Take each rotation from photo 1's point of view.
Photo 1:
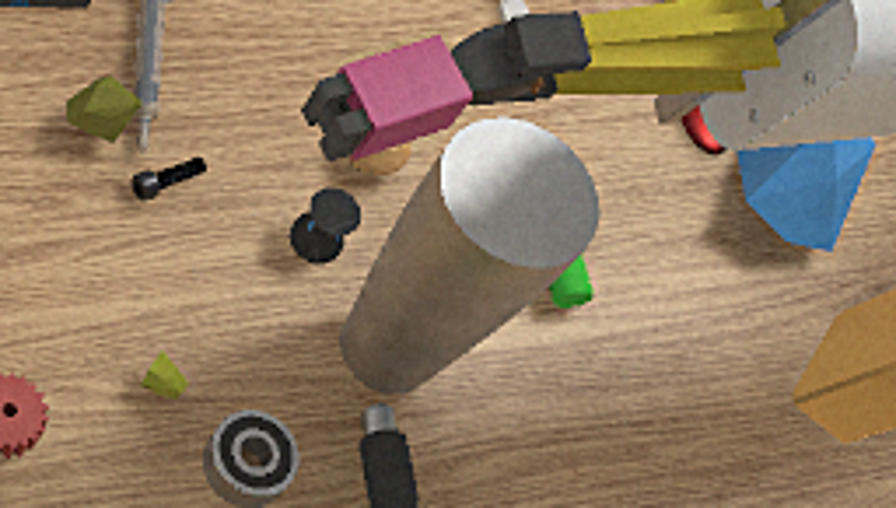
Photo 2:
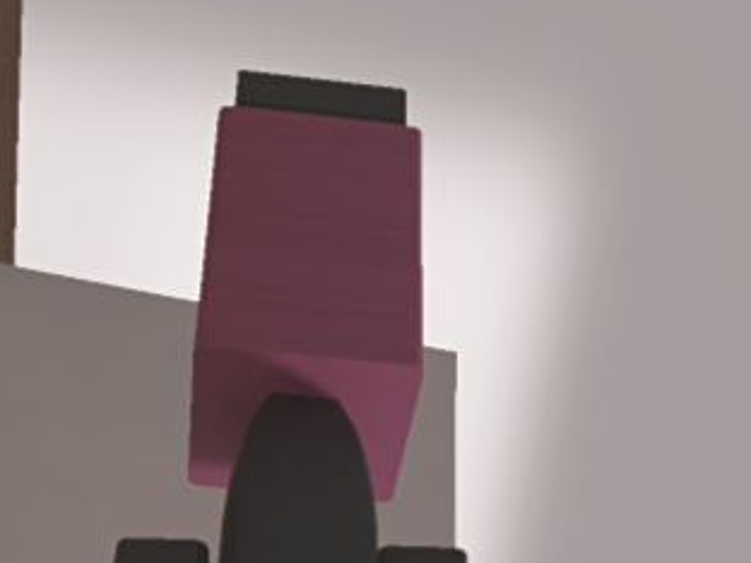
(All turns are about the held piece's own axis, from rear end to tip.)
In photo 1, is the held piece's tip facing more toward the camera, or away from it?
Toward

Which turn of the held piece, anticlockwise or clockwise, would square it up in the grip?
Clockwise

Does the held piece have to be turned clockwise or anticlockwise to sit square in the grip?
Clockwise

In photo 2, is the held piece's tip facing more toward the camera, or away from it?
Away
